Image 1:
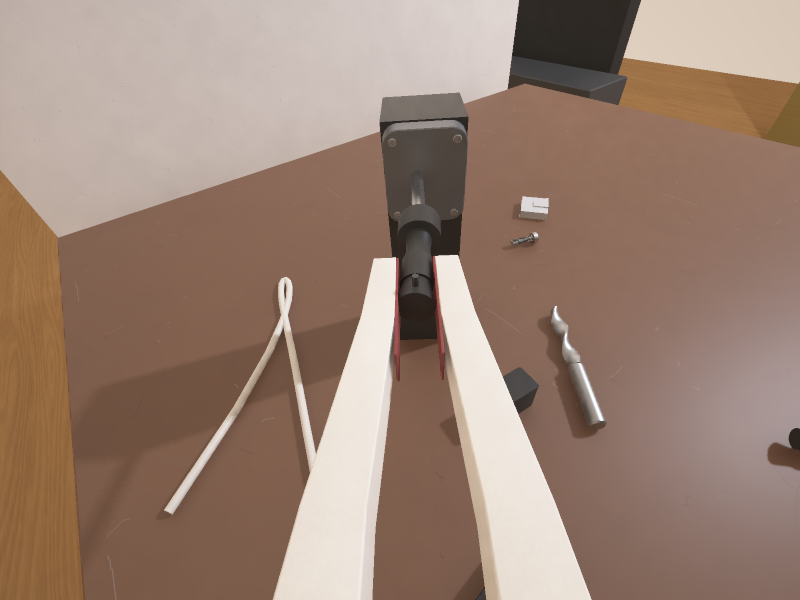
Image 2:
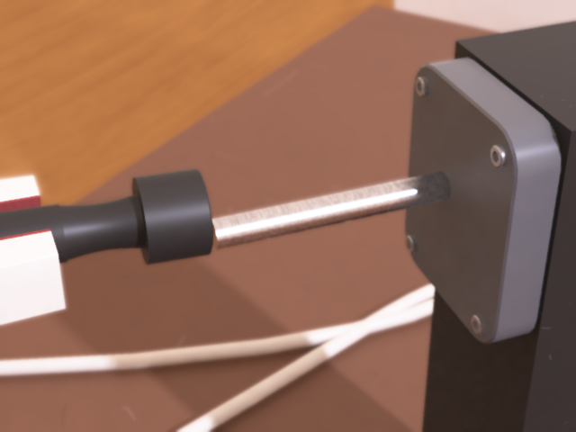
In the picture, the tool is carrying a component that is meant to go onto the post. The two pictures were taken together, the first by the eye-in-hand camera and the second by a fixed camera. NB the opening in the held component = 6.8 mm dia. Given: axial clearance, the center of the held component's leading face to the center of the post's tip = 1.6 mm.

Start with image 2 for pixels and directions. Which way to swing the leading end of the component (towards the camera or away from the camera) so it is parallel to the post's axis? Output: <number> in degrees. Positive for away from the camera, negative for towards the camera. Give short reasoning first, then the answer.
Leading end at (203, 211)
20 mm back along its center line: (100, 227)
If it were straight, that would be at (101, 232)
The difference has a component of 0.4 px away from the camera
At about 0.58 px/mm, that's 0.4 / 0.58 = 0.7 mm
Its tail end leans asin(0.7 / 20) = 2° that way, so its leading end points towards the camera
Answer: 2
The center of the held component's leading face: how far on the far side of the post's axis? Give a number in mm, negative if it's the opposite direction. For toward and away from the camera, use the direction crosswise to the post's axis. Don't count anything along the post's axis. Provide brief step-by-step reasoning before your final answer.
Image 2: leading end at (203, 211), post at (212, 234)
Image 1: leading end at (419, 222), post at (420, 231)
Let g be the gap along the axis, d the offset away from image 2's camera, and s the offset downward in image 2
s ≈ -4.8 mm
In image 2 it looks 0.9 mm out along the axis: 0.98 g + 0.21 d = 0.9
In image 1 it looks 0.0 mm across the axis (right is positive): -0.84 d + 0.54 s = 0.0
Solving: g = 1.6 mm, d = -3.1 mm
Answer: -3.1
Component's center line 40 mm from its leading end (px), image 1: (416, 287)
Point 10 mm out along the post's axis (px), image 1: (420, 246)
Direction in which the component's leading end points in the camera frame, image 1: [0.06, -0.68, 0.73]
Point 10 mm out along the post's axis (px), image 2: (163, 245)
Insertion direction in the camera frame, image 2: [0.94, -0.20, 0.29]
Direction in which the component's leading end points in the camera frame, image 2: [0.96, -0.15, 0.25]
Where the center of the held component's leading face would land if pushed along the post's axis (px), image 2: (211, 210)
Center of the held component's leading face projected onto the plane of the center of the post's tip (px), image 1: (419, 220)
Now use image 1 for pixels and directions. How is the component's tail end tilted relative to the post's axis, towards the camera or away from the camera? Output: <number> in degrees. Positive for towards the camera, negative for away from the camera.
1
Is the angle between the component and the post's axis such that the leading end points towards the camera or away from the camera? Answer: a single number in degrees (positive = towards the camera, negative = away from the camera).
-1
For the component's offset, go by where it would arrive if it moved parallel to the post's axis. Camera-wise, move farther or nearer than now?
Farther
